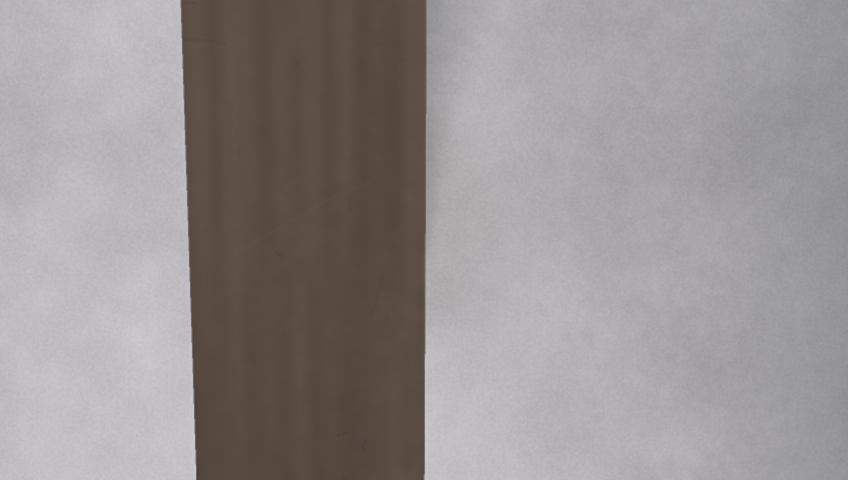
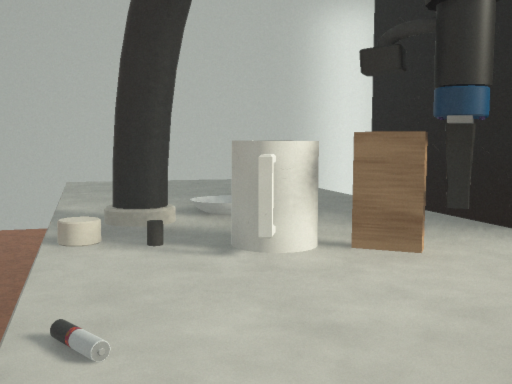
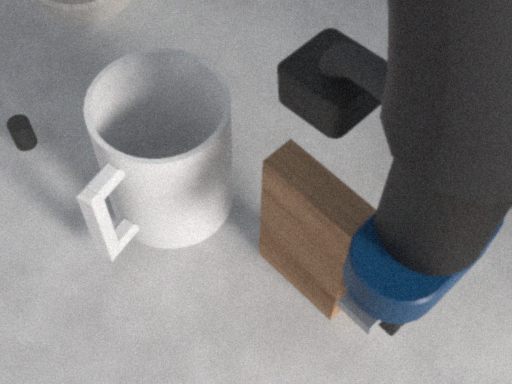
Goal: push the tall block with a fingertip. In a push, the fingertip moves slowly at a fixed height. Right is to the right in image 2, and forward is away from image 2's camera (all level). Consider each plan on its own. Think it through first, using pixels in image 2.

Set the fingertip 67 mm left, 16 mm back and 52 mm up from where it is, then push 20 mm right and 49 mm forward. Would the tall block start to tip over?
Center of mass: (389, 190)
Path: (391, 151) to (399, 150)
The push is 96 mm up, and the edge of the base is 12 mm past the center of mass.
Tipping takes table friction over about 0.1, and most tables have more.
Answer: Yes.

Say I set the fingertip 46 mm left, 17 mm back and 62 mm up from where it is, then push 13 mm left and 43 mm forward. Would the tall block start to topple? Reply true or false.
Center of mass: (389, 190)
Path: (415, 140) to (389, 140)
The push is 105 mm up, and the edge of the base is 13 mm past the center of mass.
Tipping takes table friction over about 0.1, and most tables have more.
Answer: true

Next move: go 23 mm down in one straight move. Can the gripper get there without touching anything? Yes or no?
Path of the gripper's tip: (457, 207) to (456, 231)
Height above the table: 44 mm to 21 mm
Nothing is in the way.
Answer: Yes
